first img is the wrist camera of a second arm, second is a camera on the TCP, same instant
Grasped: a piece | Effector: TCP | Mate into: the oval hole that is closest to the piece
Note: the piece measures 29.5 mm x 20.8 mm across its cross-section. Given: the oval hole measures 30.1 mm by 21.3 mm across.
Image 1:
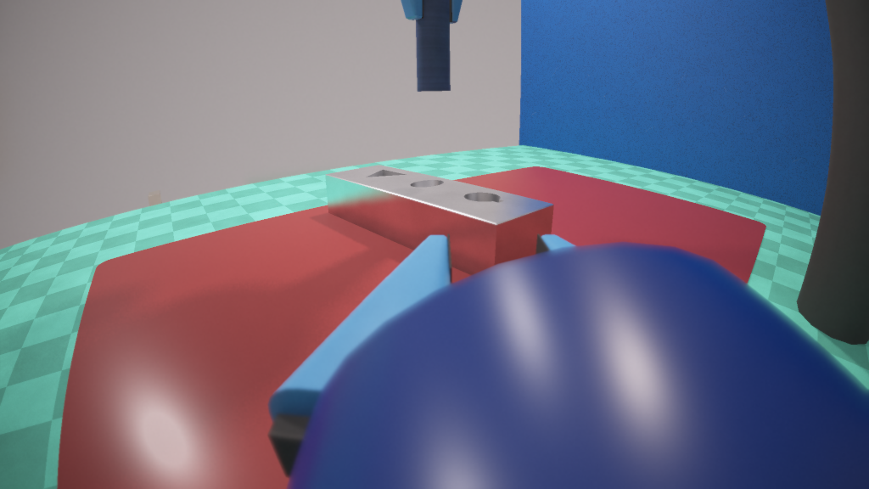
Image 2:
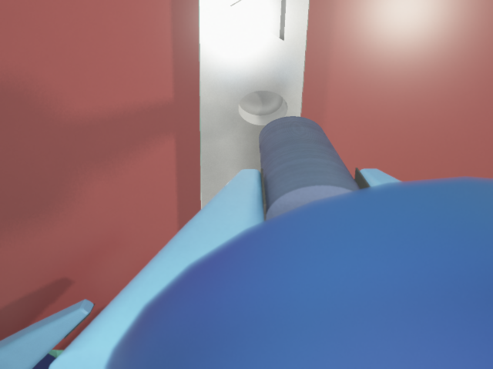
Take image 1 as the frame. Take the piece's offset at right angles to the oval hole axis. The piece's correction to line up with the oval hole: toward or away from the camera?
Toward
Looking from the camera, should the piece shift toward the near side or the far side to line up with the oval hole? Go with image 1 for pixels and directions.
Near side
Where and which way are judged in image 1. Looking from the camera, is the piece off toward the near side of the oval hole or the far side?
Far side
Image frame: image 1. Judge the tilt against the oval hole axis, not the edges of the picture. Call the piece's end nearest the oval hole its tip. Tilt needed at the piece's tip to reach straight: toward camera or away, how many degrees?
Toward, 2°
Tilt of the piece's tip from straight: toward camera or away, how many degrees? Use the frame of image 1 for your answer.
Away, 2°
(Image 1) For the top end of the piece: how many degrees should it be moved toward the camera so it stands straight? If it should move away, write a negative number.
-2°
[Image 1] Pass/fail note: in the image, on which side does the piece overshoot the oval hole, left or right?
Right
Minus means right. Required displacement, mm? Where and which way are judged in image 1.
6 mm
